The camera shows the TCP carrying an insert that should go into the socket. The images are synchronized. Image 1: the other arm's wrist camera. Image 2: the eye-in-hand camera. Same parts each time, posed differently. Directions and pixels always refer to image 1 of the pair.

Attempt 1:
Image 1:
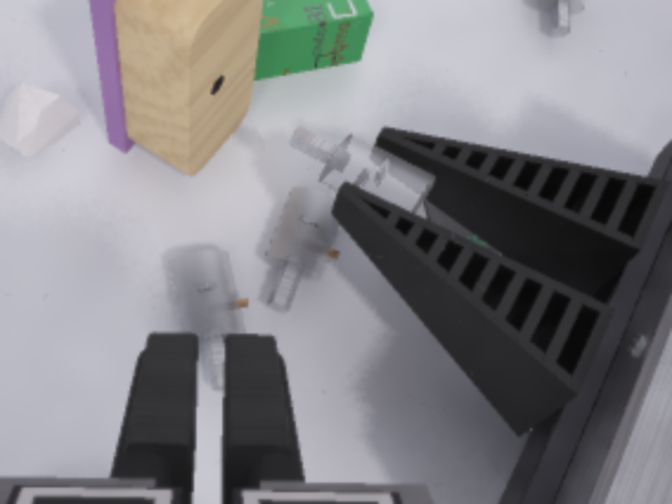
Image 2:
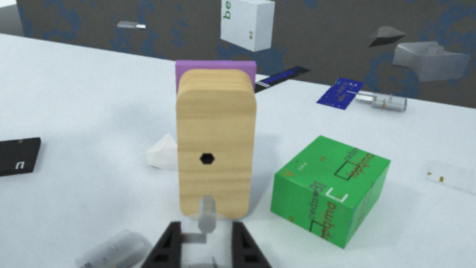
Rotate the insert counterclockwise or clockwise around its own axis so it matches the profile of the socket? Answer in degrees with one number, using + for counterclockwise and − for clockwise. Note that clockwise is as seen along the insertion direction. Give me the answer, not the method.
0.0

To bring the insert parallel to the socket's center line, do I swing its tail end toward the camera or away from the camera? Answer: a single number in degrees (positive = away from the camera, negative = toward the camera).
4.7

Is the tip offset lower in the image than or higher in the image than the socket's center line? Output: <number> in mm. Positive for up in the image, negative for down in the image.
-1

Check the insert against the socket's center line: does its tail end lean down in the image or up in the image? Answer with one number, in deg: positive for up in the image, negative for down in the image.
2.6

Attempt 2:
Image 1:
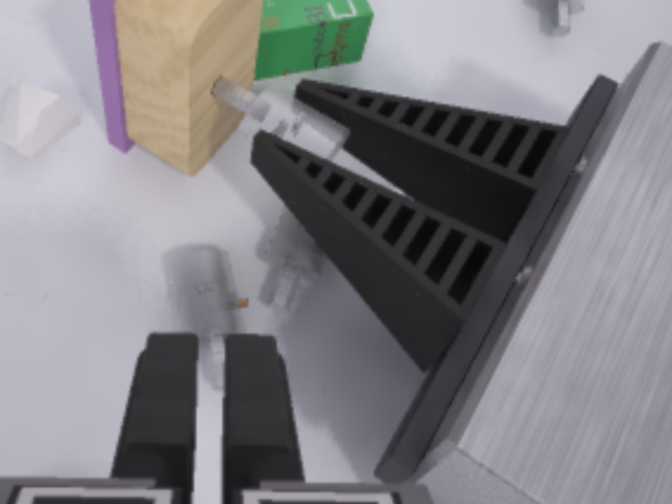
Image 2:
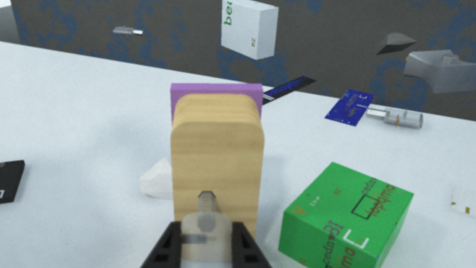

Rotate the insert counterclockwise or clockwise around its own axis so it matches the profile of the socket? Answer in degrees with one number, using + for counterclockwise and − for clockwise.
0.0

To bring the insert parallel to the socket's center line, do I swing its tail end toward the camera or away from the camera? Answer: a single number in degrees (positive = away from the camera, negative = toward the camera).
0.0

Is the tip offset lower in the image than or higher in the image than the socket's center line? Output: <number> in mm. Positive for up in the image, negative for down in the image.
0

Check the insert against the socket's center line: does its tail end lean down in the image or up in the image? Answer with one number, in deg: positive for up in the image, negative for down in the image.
0.0

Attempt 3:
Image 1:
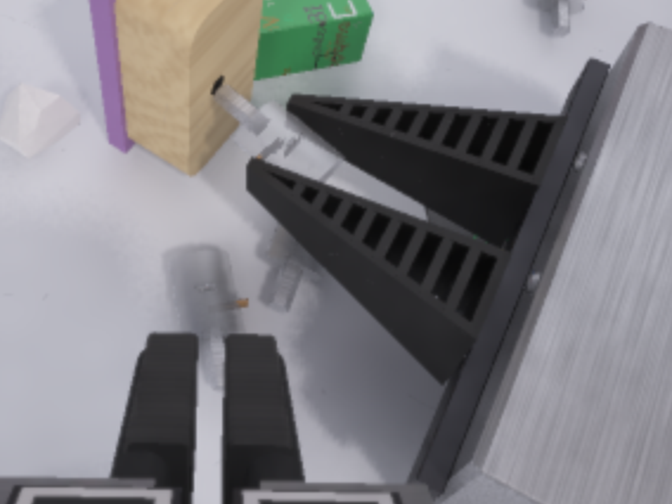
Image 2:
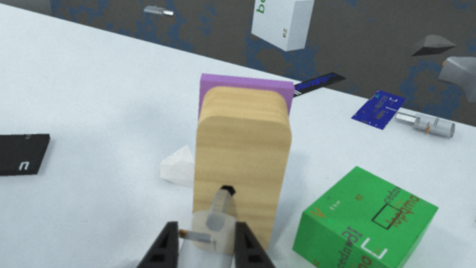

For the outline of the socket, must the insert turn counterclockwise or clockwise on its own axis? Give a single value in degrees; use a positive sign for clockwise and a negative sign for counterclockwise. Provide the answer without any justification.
3.1

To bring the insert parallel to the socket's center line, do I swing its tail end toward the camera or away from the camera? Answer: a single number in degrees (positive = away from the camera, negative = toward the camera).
0.8

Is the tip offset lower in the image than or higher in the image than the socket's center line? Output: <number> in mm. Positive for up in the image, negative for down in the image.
-1

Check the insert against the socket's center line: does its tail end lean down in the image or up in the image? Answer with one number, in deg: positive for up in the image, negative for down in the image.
-9.1
